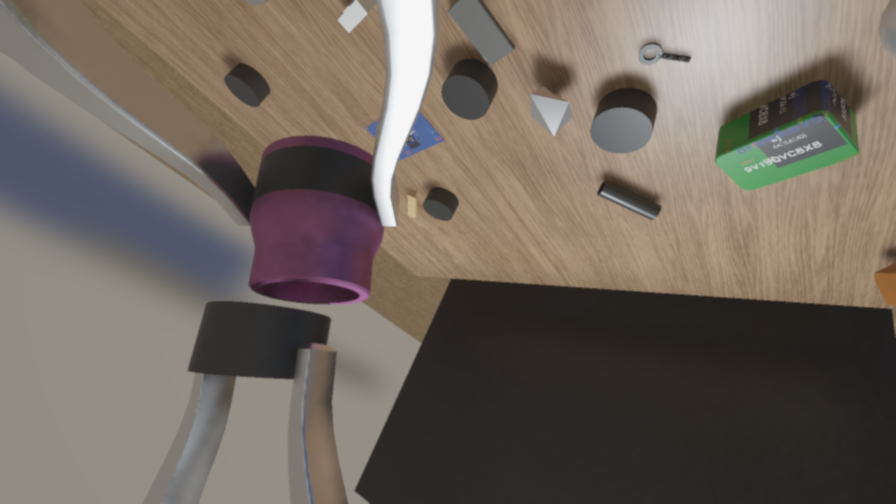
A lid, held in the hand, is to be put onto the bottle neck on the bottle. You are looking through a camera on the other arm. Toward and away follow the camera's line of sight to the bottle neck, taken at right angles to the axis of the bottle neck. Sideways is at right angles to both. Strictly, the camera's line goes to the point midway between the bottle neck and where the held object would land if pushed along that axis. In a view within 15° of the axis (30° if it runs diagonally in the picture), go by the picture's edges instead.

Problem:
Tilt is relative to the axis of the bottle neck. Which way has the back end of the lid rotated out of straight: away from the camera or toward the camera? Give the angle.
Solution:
Away from the camera, 3°

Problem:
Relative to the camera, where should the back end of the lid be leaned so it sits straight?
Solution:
Toward the camera
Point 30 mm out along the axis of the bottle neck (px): x=299, y=388
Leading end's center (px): x=272, y=312
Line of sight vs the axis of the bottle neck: 77 degrees
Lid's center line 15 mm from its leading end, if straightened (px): x=265, y=354

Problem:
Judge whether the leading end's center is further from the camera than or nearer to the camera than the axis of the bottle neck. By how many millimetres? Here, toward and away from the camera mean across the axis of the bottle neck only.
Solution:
19.7 mm further
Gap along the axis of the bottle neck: 3.8 mm
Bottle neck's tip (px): x=311, y=293
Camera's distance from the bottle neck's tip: 13.2 cm
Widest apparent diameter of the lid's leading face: 126 px
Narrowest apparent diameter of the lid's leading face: 13 px
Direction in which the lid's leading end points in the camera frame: [0.07, -0.95, 0.31]
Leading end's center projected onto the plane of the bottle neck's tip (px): x=274, y=301

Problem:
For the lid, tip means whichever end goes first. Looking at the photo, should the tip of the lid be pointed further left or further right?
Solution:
It should be pointed further left.
